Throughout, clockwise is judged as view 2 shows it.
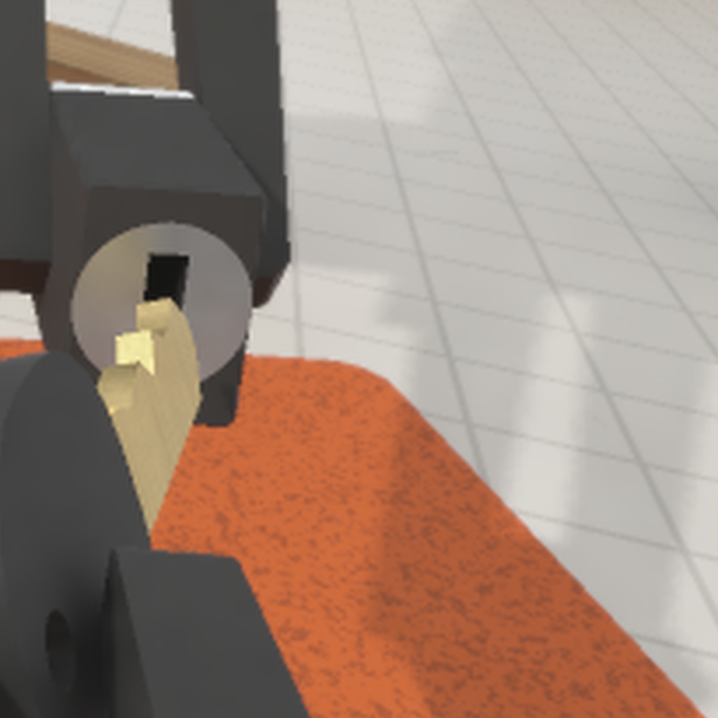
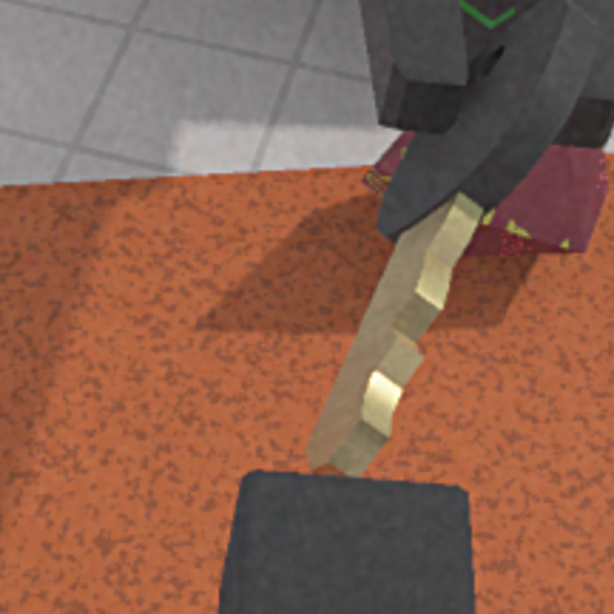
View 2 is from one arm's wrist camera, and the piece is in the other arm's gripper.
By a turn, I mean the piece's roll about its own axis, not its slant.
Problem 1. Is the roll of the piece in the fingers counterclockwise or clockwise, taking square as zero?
clockwise

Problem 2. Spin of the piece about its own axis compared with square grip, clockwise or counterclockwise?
clockwise
